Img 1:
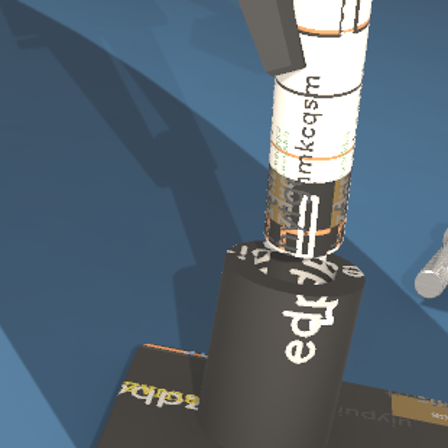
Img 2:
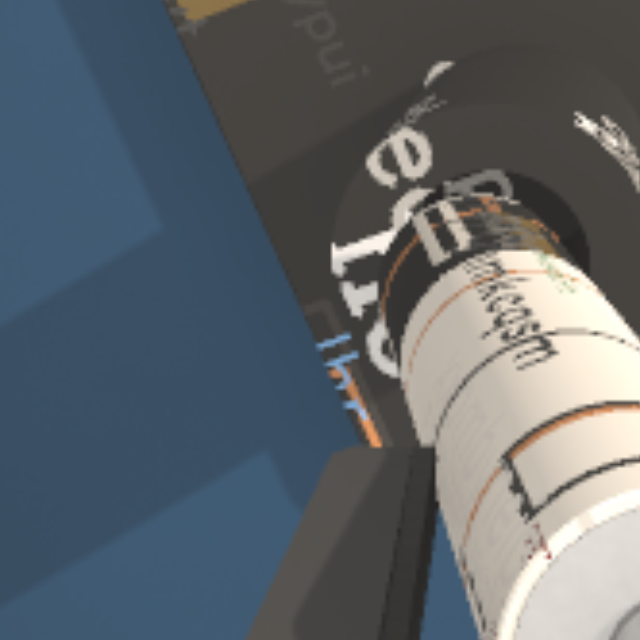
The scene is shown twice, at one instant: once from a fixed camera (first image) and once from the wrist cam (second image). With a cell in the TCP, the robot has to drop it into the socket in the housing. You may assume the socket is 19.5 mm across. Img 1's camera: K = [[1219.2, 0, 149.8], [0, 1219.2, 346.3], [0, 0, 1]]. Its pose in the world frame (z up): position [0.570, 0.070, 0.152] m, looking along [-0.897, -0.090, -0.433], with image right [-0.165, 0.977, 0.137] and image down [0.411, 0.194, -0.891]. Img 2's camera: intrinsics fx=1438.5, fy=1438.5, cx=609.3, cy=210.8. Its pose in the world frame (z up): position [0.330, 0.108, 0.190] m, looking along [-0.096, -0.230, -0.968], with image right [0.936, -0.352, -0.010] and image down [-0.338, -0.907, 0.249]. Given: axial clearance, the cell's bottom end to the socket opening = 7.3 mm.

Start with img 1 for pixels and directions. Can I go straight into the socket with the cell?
Not yet. Tilt the cell's back end 5° to the right and 14° away from the viewer, pivoting on its tip. Move the cell 0.001 m to the left and 0.001 m toward the viewer. Then slide it straight in.
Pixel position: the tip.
(303, 236)
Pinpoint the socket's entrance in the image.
(295, 267)
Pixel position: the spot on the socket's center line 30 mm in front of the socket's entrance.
(320, 142)
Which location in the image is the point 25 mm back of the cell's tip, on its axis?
(312, 140)
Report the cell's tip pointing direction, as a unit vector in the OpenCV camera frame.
[0.00, 0.78, 0.62]
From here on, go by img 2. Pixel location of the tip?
(472, 285)
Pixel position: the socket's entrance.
(494, 264)
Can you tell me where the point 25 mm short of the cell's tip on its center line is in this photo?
(522, 378)
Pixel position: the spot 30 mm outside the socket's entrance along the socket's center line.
(461, 370)
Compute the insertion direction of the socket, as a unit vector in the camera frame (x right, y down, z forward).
[0.01, -0.25, 0.97]
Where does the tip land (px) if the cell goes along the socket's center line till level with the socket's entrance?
(480, 263)
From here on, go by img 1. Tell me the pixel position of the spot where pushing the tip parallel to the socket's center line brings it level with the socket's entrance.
(297, 265)
